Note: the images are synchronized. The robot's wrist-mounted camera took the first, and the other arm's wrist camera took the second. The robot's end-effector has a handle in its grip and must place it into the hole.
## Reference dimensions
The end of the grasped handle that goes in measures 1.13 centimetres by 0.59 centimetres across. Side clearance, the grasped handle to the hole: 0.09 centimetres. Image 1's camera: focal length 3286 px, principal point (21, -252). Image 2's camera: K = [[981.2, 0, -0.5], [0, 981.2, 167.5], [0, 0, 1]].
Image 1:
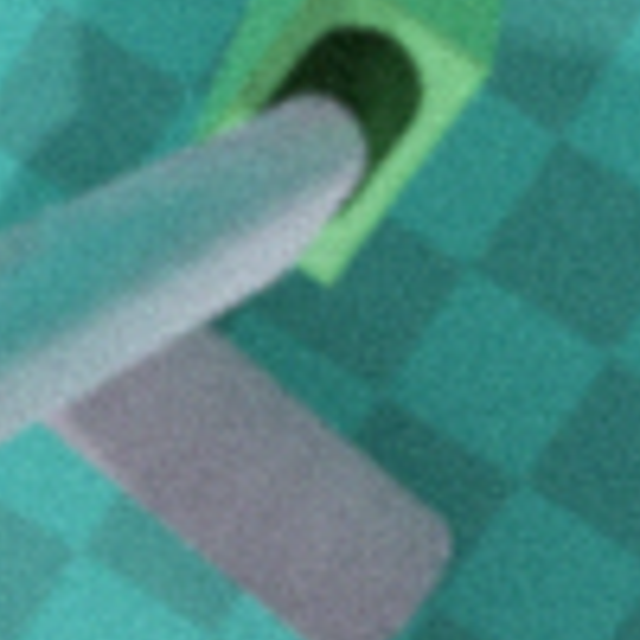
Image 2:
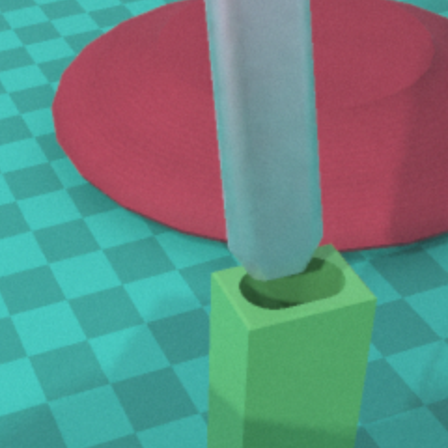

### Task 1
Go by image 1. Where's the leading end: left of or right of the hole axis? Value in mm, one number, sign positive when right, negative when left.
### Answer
-0.4
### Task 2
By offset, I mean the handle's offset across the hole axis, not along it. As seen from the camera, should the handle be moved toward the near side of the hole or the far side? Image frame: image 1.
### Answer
near
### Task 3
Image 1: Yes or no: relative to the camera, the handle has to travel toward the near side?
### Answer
Yes
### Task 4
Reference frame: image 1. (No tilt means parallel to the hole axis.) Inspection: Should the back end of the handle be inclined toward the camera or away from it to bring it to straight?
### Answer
The back end should be inclined 5° away from the camera.
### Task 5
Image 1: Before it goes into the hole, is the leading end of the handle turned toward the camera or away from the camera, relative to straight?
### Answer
away
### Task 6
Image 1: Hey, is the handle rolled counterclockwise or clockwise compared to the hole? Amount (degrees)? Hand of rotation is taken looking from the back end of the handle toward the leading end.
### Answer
1° clockwise
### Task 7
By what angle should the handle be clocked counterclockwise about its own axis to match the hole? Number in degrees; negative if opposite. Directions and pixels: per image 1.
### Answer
1
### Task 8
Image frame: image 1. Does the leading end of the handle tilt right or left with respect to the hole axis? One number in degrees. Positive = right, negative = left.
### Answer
14
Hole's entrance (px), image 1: (330, 125)
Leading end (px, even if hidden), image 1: (307, 175)
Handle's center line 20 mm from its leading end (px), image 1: (182, 241)
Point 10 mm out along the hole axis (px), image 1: (312, 183)
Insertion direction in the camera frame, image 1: [0.19, -0.20, 0.96]
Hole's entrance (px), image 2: (292, 282)
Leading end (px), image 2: (277, 270)
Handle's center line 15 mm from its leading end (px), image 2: (268, 153)
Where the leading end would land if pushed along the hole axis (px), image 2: (276, 288)
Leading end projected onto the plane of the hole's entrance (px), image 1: (312, 158)
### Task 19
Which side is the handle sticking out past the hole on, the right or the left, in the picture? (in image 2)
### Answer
left
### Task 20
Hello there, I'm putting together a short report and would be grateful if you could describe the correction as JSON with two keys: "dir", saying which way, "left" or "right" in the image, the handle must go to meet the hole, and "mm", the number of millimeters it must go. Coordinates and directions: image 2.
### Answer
{"dir": "right", "mm": 1.8}
